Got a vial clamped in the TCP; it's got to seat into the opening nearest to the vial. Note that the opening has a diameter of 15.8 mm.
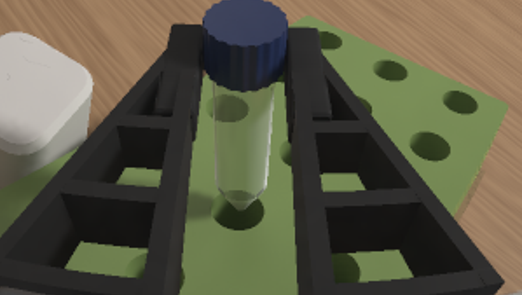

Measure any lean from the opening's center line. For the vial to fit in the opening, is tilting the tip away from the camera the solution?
No
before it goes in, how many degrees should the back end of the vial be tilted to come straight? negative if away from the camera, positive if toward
-5°
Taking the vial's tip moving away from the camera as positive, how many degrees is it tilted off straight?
5°
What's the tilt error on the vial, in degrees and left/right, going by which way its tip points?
3° right
